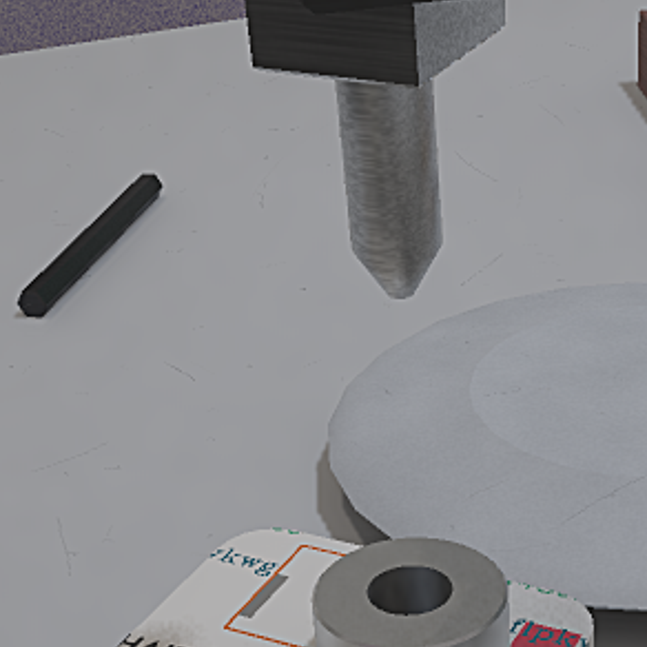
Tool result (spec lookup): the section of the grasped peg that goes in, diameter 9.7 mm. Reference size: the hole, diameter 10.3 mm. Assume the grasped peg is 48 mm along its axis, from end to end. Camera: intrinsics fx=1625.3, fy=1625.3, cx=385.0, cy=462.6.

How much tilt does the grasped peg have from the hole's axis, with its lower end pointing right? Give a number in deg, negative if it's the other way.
1
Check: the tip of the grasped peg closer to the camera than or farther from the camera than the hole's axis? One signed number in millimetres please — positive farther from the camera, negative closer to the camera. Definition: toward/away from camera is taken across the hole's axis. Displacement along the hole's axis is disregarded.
0.3
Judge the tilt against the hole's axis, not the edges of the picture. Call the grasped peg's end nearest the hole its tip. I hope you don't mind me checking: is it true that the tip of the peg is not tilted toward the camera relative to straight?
Yes
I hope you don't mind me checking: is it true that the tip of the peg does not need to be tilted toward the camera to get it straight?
No
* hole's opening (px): (409, 589)
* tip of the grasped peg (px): (401, 293)
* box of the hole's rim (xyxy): [367, 565, 452, 615]
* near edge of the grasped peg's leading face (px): (401, 299)
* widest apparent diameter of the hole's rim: 86 px
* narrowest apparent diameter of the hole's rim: 49 px
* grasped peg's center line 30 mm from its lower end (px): (378, 17)
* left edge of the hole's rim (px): (366, 592)
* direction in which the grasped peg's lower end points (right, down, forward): [0.08, 0.84, 0.54]
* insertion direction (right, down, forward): [0.06, 0.86, 0.51]
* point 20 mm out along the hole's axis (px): (400, 445)
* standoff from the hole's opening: 38.6 mm
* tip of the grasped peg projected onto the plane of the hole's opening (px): (419, 588)
